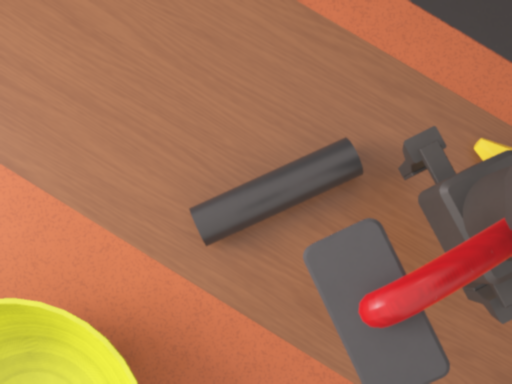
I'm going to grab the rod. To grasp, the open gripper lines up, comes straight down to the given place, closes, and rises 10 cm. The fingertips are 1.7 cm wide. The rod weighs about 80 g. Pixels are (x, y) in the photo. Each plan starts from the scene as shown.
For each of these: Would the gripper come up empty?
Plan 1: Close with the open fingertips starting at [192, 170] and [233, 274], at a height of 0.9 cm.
No
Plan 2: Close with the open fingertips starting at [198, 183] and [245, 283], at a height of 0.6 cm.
No
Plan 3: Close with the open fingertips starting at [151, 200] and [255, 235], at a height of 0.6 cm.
Yes
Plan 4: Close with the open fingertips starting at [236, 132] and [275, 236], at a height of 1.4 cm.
No
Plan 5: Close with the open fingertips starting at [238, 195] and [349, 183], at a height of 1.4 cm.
Yes
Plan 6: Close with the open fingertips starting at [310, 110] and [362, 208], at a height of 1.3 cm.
No
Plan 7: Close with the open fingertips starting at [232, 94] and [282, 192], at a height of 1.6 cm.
Yes
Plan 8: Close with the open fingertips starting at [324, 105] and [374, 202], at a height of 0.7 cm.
No
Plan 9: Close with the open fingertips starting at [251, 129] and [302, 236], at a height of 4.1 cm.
Yes
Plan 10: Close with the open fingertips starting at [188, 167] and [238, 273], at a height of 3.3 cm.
Yes
